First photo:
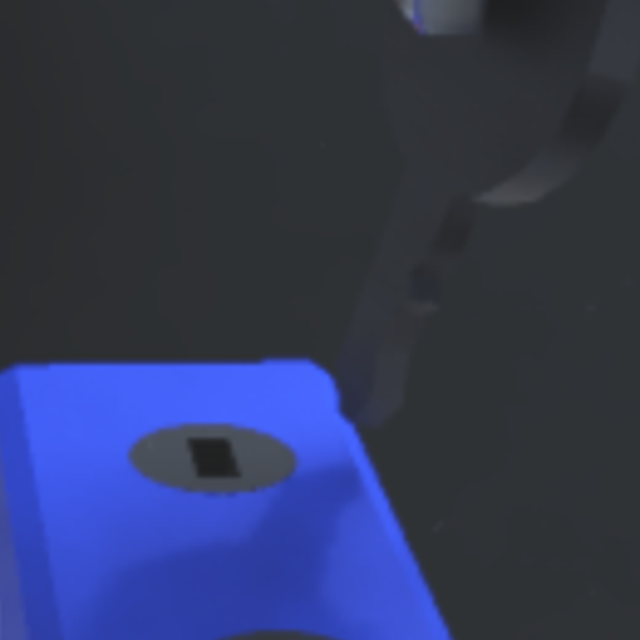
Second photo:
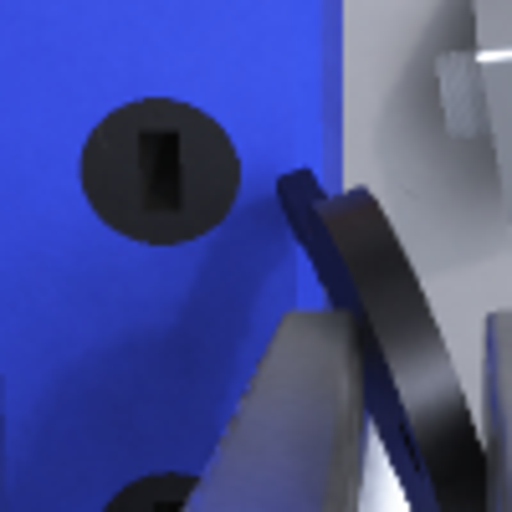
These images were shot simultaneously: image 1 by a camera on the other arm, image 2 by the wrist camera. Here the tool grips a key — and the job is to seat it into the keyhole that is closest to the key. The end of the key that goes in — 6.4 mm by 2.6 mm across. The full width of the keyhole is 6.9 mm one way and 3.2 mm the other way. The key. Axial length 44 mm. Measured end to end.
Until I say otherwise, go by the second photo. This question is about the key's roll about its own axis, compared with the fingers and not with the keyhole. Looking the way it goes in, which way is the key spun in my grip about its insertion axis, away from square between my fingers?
Counterclockwise
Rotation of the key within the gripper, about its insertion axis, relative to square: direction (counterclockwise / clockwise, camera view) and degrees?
counterclockwise, 16°
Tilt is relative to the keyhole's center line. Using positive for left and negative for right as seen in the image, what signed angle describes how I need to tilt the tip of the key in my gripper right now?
-16°
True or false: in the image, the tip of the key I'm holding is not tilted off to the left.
False
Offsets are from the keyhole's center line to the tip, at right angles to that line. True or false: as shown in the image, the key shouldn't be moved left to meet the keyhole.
False
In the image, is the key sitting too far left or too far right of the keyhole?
Right
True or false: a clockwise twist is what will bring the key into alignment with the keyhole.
True
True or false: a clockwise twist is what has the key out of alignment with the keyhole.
False
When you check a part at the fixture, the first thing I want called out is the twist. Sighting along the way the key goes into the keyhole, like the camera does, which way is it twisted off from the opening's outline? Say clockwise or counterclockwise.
counterclockwise
